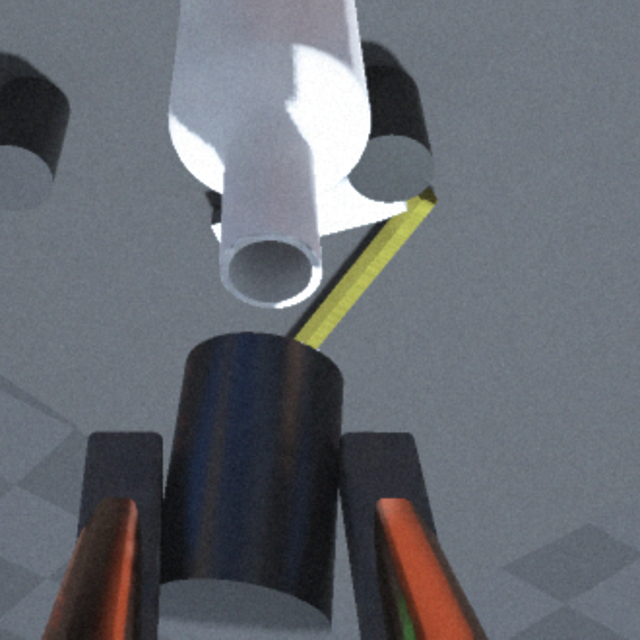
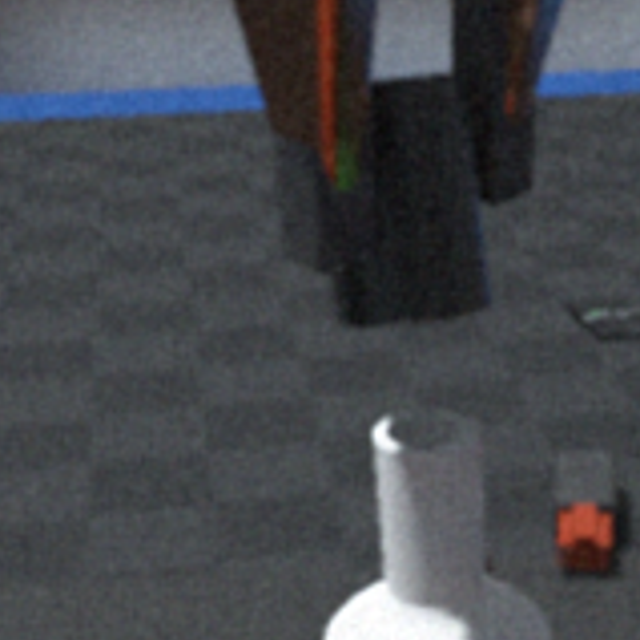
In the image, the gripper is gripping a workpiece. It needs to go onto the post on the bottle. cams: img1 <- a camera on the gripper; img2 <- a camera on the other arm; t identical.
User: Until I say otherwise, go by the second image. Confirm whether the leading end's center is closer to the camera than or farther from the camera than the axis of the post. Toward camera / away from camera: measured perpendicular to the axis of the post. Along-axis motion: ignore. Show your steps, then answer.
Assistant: The second image: leading end at (414, 314), post at (427, 430)
The first image: leading end at (264, 372), post at (270, 272)
Let g be the gap along the axis, d the offset away from the second image's camera, and s the offset to the right in the second image
s ≈ -0.7 mm
In the second image it looks 12.6 mm out along the axis: 0.91 g + 0.42 d = 12.6
In the first image it looks -0.8 mm across the axis (right is positive): -0.73 d - 0.68 s = -0.8
Solving: g = 13.0 mm, d = 1.7 mm
Final answer: Farther
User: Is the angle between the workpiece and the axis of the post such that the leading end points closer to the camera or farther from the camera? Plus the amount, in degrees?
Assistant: 13 deg closer
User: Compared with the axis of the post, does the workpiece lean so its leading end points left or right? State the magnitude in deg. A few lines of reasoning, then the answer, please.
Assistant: Leading end at (414, 314)
20 mm back along its center line: (386, 119)
If it were straight, that would be at (404, 124)
The difference has a component of 17.9 px left
At about 9.73 px/mm, that's 17.9 / 9.73 = 1.8 mm
Its rear end leans asin(1.8 / 20) = 5° that way, so its leading end points right
Final answer: 5 deg right
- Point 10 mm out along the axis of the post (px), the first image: (271, 339)
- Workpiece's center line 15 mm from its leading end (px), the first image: (248, 517)
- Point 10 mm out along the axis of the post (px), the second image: (423, 346)
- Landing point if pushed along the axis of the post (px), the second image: (421, 424)
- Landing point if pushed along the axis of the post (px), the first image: (263, 282)
